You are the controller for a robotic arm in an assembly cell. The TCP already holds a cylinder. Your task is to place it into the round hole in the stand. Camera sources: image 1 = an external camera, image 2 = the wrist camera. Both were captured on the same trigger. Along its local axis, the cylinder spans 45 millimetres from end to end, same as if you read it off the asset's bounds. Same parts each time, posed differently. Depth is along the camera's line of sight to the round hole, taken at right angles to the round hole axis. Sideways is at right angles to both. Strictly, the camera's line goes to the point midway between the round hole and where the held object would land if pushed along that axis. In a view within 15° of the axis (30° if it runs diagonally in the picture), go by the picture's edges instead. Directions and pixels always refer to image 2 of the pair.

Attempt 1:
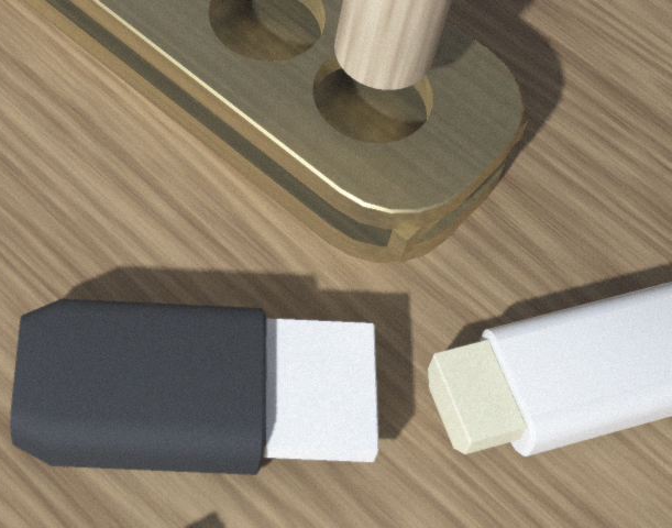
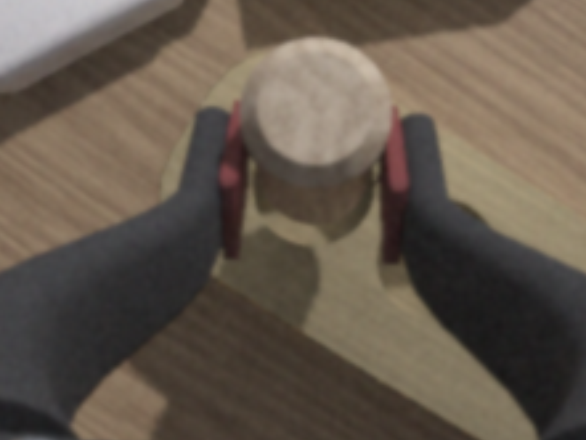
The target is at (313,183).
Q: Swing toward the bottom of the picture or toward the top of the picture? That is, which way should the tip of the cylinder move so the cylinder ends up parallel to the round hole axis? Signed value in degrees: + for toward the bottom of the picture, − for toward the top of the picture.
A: 0
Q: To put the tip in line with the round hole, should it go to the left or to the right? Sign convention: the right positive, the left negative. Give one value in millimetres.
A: 0.0
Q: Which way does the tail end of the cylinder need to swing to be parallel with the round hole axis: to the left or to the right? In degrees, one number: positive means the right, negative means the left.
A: 0
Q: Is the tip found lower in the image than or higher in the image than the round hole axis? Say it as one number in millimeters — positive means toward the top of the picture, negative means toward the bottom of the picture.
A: 0.0
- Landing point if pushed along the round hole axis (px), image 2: (313,183)
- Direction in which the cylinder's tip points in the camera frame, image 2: [0.04, 0.14, 0.99]

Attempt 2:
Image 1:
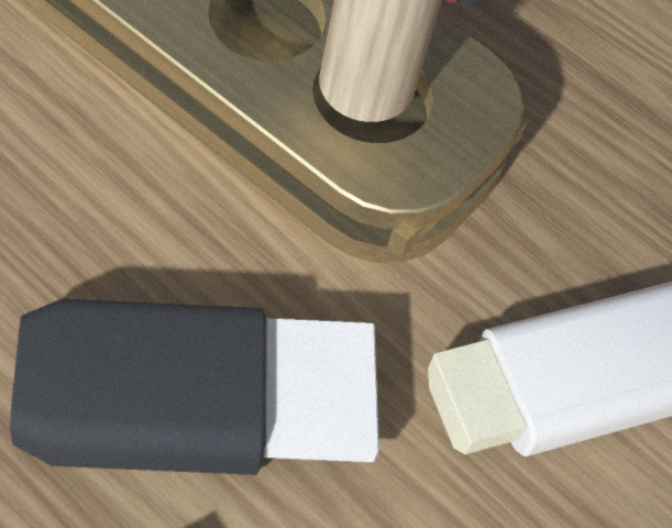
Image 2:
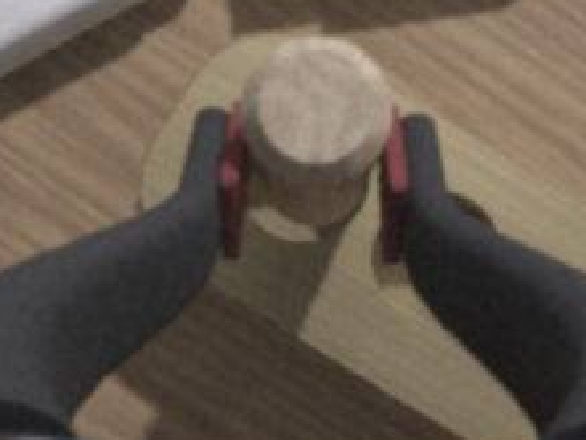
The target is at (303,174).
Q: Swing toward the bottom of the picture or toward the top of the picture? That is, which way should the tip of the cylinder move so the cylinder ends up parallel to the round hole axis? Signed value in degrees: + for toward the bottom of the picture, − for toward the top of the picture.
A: 0
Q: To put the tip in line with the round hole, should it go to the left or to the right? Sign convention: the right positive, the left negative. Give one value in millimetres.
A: -1.4
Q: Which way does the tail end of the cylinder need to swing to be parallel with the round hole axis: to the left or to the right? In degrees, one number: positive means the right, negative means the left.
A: 0
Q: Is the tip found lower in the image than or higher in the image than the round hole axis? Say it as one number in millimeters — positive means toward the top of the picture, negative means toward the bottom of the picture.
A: -0.1
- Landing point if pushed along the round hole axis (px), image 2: (312,175)
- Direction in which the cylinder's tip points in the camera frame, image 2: [0.04, 0.15, 0.99]

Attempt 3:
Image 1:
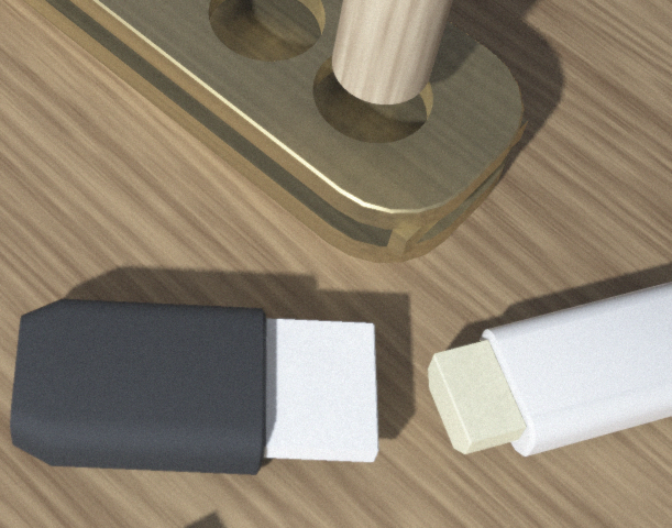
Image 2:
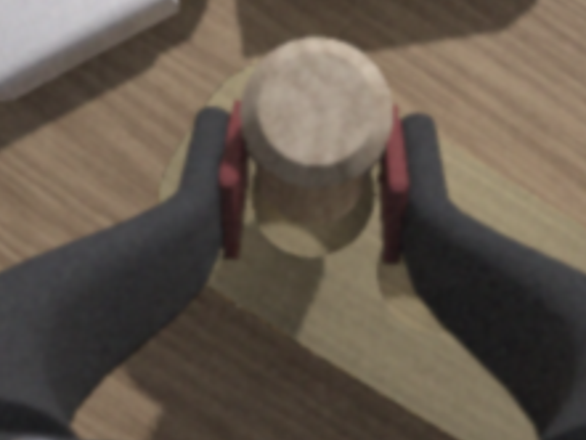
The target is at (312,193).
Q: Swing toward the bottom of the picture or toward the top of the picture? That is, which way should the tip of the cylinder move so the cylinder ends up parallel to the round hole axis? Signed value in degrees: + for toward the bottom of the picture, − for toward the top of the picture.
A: 0
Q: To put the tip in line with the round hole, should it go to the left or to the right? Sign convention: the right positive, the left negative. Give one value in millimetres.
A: +0.1
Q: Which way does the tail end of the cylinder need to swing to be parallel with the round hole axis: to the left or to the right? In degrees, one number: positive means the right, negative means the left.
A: 0
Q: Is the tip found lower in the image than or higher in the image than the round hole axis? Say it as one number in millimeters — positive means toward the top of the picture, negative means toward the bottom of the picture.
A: +1.9
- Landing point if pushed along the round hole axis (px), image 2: (312,181)
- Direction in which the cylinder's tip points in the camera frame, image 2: [0.04, 0.14, 0.99]

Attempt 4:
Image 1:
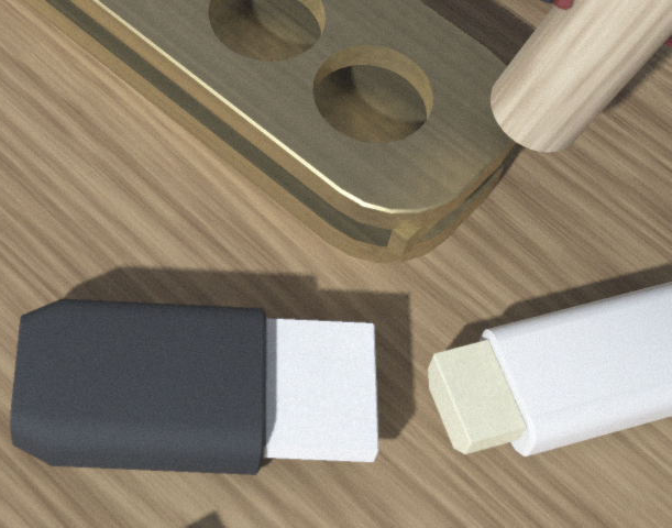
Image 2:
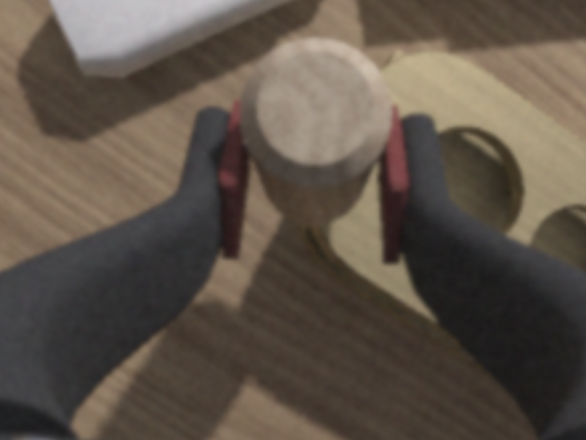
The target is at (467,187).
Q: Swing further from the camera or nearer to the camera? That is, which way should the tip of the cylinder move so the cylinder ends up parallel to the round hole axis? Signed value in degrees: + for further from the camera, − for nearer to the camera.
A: -10
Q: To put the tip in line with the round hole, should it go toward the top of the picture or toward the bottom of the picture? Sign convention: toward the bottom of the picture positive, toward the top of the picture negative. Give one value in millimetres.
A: +12.0
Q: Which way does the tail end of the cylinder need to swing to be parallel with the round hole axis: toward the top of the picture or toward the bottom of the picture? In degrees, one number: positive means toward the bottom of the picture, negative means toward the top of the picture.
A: +5
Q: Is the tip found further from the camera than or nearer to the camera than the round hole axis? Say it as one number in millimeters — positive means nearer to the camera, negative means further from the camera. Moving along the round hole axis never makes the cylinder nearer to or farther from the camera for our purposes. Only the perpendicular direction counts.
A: +22.8
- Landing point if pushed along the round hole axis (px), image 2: (309,176)
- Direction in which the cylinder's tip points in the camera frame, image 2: [0.04, 0.14, 0.99]

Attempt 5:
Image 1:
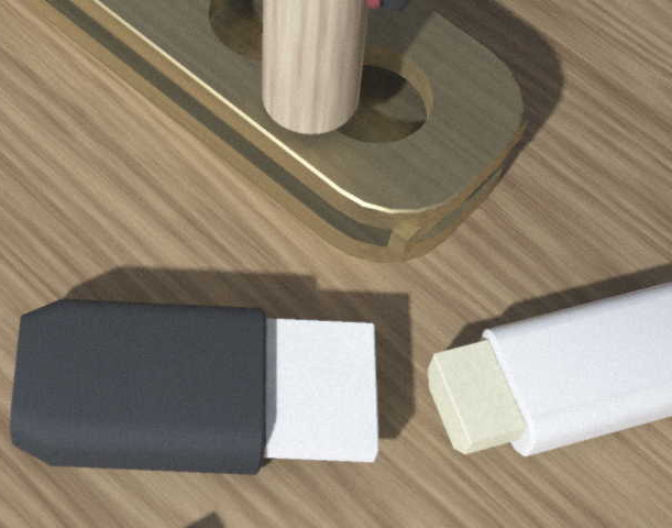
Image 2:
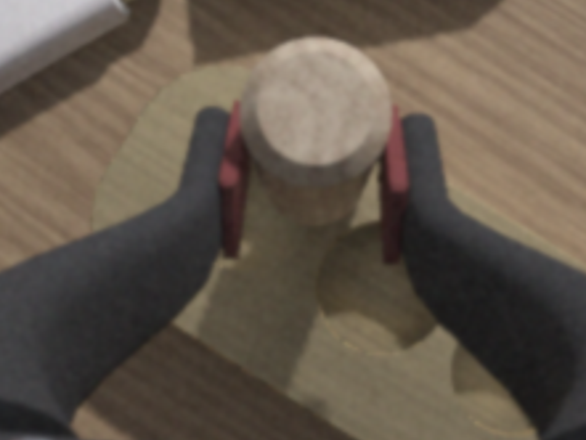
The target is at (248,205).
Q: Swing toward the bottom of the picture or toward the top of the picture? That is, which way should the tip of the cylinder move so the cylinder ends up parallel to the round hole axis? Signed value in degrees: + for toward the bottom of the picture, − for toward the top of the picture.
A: +1
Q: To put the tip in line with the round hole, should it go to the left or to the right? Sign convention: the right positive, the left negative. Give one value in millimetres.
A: -9.9
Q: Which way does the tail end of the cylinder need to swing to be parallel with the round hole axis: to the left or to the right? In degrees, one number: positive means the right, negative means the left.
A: -5
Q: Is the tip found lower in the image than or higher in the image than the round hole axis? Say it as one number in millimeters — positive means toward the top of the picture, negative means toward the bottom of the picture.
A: +4.6
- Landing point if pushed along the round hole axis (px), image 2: (314,174)
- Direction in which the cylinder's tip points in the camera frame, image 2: [0.04, 0.14, 0.99]

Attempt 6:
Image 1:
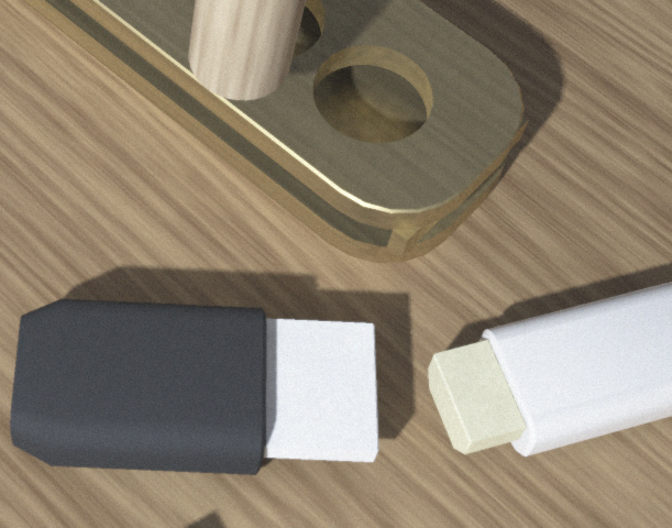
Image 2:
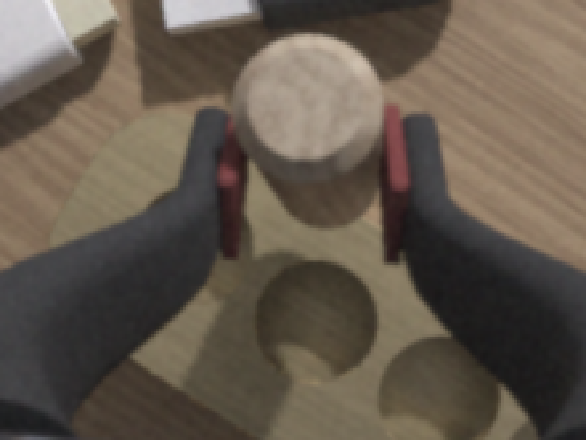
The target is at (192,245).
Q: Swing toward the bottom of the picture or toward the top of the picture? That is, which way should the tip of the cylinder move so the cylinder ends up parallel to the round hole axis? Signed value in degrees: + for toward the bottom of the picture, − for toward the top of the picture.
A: -1
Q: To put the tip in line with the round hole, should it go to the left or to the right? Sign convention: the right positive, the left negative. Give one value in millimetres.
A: -22.1
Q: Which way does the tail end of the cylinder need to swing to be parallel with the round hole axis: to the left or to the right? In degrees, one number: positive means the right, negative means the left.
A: +3
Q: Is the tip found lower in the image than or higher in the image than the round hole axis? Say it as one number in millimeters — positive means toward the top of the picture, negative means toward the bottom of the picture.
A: +8.9
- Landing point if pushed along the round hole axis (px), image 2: (327,190)
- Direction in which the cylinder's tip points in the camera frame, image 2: [0.11, 0.17, 0.98]
